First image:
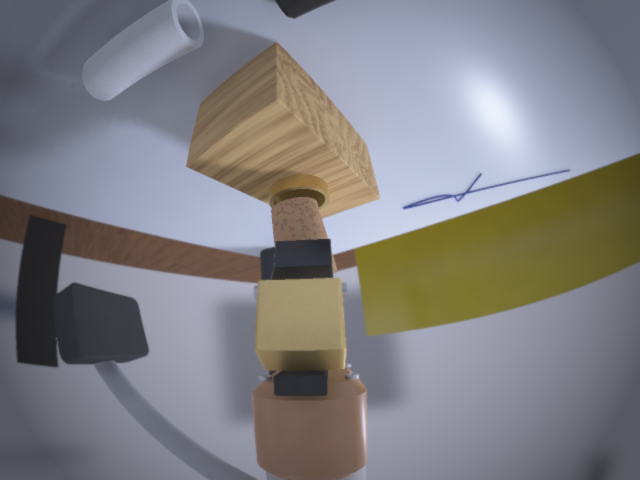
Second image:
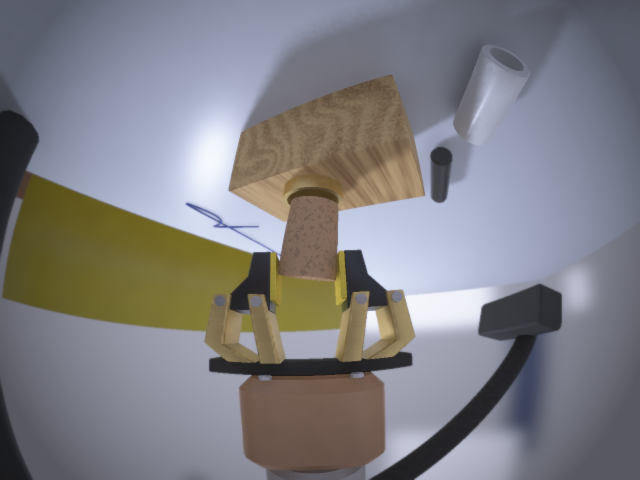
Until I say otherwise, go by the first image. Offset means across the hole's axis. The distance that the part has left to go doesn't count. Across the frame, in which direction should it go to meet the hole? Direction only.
right

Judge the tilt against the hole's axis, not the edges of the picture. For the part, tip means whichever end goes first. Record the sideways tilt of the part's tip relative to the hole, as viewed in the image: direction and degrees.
Left, 6.2°

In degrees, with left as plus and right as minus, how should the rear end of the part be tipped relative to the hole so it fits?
+6.2°

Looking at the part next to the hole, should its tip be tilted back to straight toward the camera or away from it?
Its tip should be tilted back away from the camera.
